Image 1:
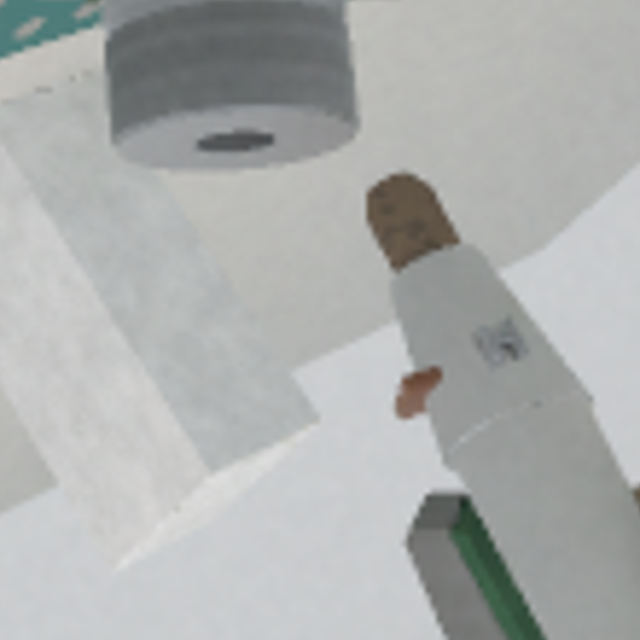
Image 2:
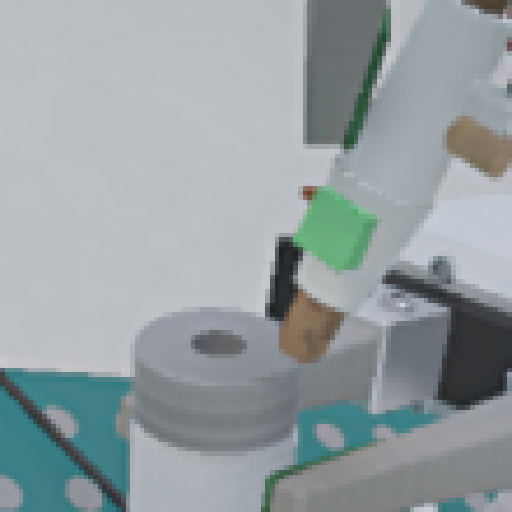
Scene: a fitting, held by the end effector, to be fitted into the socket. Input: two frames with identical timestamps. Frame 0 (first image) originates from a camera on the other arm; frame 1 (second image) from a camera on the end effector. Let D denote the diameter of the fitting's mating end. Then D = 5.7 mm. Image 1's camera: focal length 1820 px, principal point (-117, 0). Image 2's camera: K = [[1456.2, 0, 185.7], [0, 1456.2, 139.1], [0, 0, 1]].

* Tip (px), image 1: (390, 187)
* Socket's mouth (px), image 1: (235, 142)
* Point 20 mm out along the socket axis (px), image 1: (259, 395)
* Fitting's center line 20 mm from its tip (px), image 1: (507, 411)
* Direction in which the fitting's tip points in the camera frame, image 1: [-0.27, -0.77, 0.57]
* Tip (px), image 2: (296, 353)
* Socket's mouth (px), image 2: (218, 343)
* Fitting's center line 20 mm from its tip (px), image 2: (377, 195)
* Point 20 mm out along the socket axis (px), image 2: (226, 182)
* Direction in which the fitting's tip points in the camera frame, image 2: [-0.41, 0.87, 0.26]
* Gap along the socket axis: 3.8 mm
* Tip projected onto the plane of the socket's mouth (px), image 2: (294, 383)
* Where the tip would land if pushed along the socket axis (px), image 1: (384, 141)
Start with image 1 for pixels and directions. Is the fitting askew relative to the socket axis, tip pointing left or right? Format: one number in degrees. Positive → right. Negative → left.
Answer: -18.0
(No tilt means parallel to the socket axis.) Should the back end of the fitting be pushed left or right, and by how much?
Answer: Left, 18.0°
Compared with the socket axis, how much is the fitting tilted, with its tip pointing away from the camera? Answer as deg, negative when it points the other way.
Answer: 13.0
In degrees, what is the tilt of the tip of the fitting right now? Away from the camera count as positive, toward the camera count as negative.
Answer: +13.0°
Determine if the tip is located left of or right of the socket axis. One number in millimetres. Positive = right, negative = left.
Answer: 11.7
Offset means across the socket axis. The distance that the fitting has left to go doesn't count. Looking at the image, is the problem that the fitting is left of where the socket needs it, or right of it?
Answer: It's right of it.
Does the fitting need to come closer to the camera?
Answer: Yes.
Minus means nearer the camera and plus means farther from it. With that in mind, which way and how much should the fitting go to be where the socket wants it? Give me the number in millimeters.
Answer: -4.0 mm
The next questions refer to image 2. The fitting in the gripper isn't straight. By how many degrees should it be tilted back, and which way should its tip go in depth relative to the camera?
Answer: 3.6°, tip away from the camera
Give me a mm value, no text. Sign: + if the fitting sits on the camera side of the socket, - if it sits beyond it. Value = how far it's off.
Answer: 8.7
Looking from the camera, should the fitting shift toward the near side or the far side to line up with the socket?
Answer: Far side
